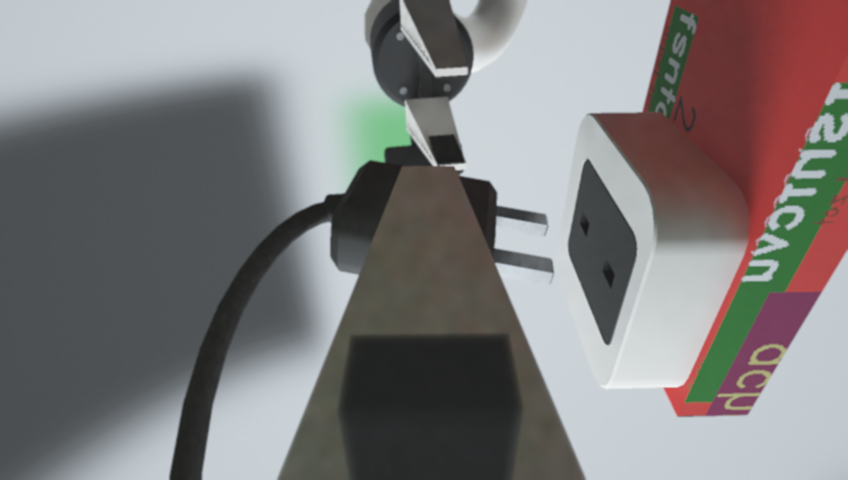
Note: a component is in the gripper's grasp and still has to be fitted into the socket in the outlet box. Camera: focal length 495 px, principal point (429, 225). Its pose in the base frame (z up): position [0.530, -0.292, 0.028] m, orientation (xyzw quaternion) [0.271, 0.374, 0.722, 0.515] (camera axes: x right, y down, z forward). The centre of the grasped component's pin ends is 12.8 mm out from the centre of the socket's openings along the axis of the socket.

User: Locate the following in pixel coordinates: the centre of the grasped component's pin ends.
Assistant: (549, 247)
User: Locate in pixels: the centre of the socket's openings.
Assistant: (595, 246)
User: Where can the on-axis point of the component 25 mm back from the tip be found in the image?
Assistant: (458, 231)
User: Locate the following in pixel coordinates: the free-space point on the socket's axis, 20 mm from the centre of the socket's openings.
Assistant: (522, 248)
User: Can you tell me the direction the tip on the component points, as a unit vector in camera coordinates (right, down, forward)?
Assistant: [0.98, 0.18, -0.04]
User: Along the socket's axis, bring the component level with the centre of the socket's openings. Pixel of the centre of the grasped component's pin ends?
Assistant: (595, 246)
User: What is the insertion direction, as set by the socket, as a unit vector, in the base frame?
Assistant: [-0.30, 0.95, 0.00]
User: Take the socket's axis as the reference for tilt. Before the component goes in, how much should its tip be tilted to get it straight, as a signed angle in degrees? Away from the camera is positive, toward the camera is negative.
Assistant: +3°
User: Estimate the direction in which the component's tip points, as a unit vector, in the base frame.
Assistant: [-0.45, 0.89, 0.13]
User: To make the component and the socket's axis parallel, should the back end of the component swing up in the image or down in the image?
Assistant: down
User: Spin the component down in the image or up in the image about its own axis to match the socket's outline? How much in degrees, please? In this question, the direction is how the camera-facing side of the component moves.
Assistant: 2 deg down
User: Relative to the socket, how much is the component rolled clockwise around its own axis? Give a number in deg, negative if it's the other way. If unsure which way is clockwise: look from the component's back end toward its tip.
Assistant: -2
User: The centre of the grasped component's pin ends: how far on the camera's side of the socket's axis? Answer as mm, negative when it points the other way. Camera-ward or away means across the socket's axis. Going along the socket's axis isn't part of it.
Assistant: 0
